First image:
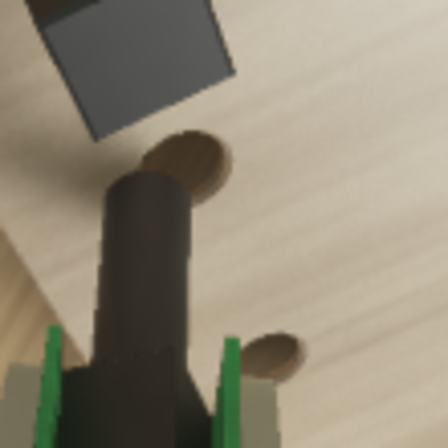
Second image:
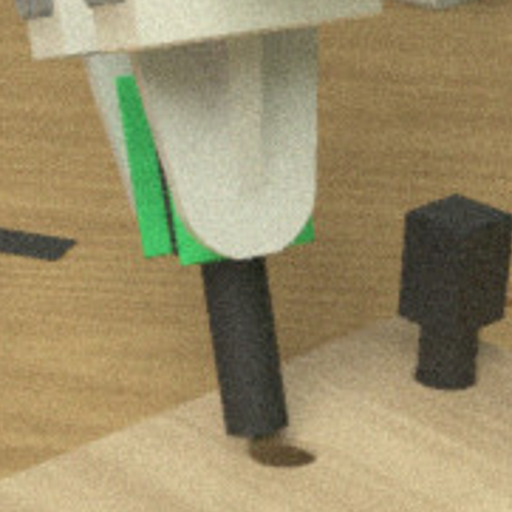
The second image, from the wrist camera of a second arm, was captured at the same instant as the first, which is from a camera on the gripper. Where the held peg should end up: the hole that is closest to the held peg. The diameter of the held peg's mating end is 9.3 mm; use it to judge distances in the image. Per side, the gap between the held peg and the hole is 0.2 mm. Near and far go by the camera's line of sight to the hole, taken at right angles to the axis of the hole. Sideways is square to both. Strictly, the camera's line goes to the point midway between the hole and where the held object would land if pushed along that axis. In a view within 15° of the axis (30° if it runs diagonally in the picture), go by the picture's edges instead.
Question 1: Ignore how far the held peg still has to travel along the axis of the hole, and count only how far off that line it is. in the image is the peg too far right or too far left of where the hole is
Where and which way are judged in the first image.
too far left
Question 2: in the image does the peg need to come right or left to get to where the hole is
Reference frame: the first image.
right
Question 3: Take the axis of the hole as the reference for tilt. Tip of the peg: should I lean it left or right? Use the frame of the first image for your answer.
Left.
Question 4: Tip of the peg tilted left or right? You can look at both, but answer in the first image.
Right
